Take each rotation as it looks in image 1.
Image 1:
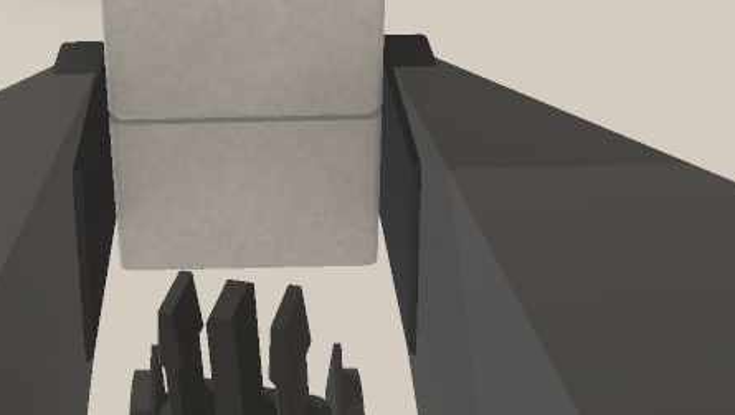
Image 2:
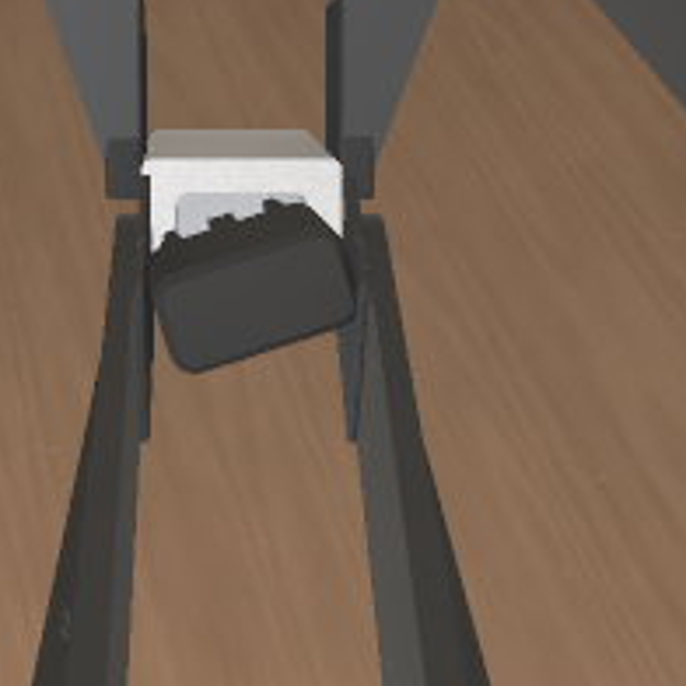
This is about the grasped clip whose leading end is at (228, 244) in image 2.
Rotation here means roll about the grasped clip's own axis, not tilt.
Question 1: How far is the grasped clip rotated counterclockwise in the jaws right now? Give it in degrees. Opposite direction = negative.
-17

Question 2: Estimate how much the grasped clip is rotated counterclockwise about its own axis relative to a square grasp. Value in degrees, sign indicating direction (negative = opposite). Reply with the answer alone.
-17
